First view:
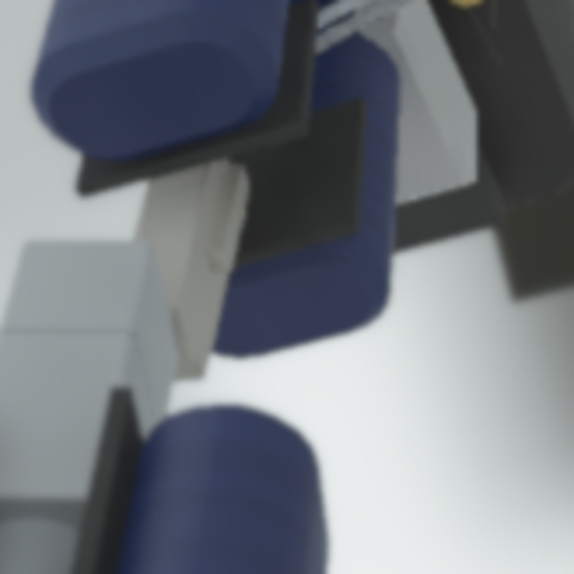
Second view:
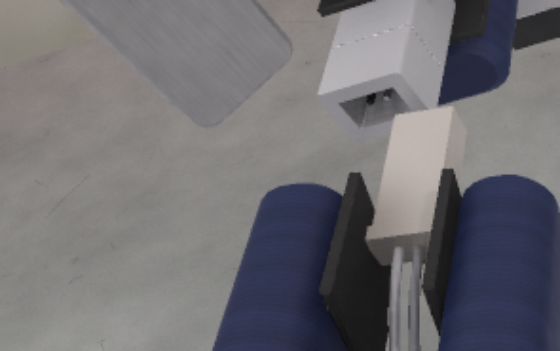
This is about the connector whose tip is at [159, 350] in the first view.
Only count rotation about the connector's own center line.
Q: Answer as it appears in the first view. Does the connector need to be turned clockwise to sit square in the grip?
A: no
